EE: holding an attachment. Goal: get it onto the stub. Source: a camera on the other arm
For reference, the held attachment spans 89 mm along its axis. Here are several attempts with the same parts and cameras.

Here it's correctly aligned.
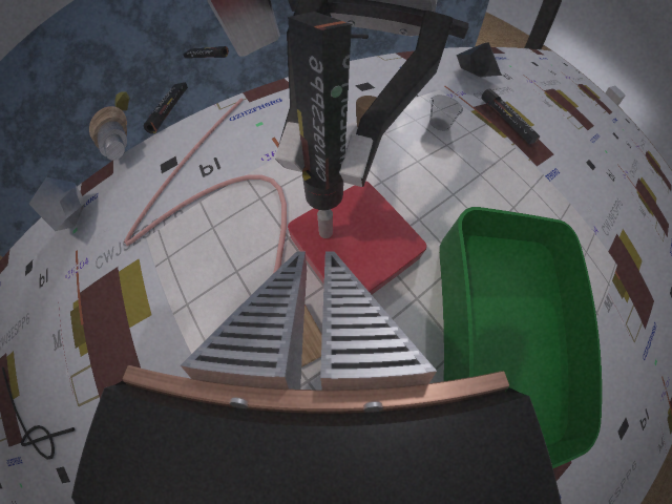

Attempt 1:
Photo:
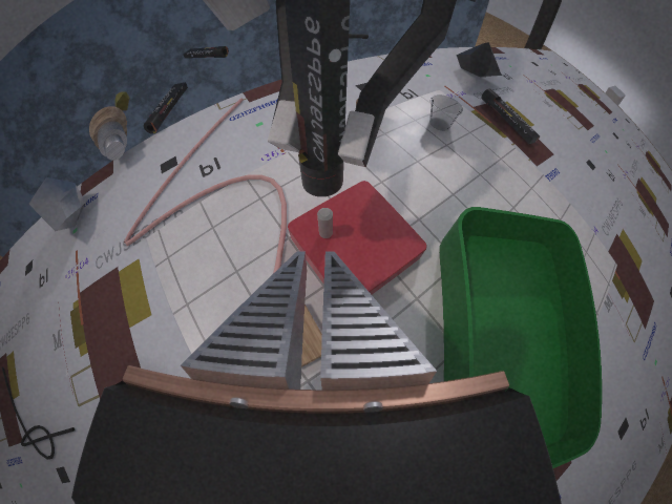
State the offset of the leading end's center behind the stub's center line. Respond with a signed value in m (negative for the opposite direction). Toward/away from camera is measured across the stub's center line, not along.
-0.0012

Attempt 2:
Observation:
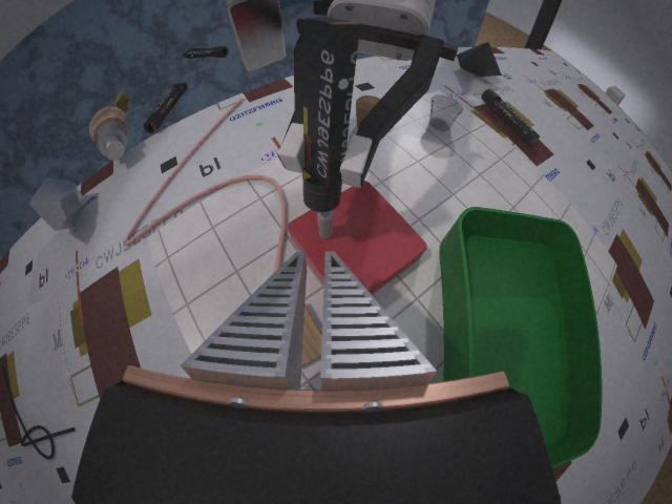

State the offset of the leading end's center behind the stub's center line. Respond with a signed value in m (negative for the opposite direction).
-0.0001
